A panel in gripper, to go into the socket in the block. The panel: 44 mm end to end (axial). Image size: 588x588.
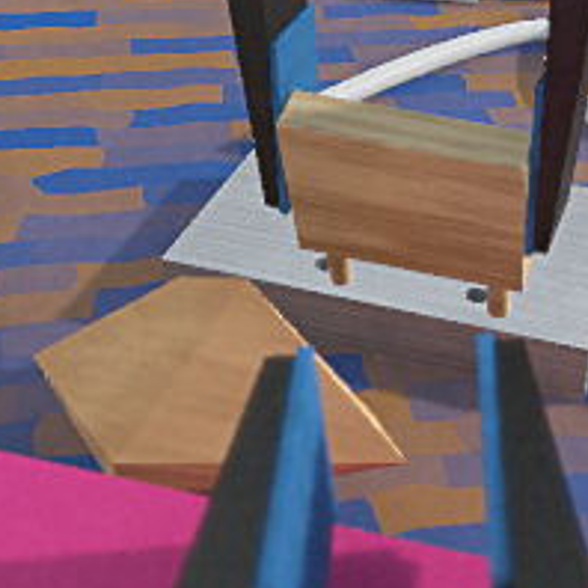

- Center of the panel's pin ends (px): [419, 295]
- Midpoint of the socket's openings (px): [401, 279]
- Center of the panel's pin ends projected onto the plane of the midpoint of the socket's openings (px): [418, 312]
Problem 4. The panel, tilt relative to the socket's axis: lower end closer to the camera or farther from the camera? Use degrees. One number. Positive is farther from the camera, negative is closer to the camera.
16
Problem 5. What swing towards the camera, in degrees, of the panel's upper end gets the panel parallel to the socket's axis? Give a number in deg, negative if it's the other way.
-16
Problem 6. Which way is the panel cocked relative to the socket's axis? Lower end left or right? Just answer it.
Right
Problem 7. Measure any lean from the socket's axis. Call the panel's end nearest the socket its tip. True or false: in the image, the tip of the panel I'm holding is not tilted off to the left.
True
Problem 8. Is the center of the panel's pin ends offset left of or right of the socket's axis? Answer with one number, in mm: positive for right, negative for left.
3.5
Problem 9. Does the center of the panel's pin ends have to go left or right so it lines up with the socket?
Left
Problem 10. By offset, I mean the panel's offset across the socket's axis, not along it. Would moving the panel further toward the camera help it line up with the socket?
No
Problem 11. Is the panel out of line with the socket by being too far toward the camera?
Yes
